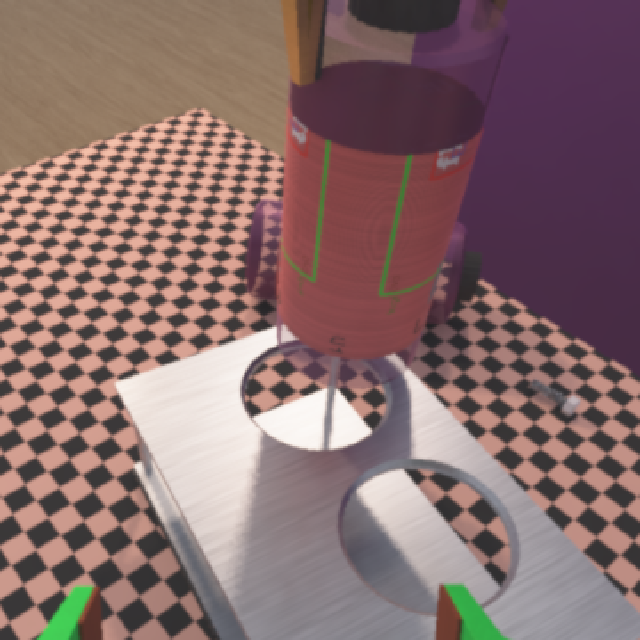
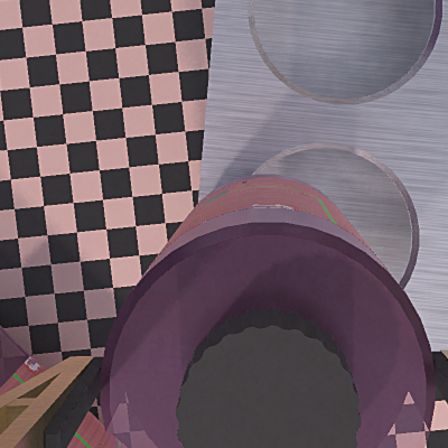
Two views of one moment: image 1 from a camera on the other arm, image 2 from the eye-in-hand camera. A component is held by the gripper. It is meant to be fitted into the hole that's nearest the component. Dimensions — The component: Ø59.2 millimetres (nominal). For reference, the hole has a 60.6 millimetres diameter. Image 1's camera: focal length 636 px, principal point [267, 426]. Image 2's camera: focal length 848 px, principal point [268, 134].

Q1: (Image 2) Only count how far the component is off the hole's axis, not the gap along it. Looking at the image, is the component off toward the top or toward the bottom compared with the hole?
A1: It's off toward the bottom of the image.
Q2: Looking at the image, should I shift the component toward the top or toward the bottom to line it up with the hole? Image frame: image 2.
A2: Shift it toward the top of the image.
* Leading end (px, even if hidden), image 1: [346, 339]
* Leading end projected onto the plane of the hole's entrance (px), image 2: [266, 256]
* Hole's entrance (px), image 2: [323, 238]
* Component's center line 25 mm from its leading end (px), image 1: [353, 293]
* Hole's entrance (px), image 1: [315, 390]
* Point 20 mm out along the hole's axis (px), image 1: [319, 356]
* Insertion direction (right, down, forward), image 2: [0.01, -0.06, 1.00]
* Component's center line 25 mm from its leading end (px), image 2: [266, 281]
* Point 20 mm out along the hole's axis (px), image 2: [327, 249]
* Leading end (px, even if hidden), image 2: [266, 266]
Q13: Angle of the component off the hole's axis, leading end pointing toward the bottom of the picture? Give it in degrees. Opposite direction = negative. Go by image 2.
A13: +1.8
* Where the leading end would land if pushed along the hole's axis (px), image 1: [342, 364]
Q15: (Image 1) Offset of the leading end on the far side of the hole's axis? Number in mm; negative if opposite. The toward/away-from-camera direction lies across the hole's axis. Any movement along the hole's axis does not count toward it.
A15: +17.5
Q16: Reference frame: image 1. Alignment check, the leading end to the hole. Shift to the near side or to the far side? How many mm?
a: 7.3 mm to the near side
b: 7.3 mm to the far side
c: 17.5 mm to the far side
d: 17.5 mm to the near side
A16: d
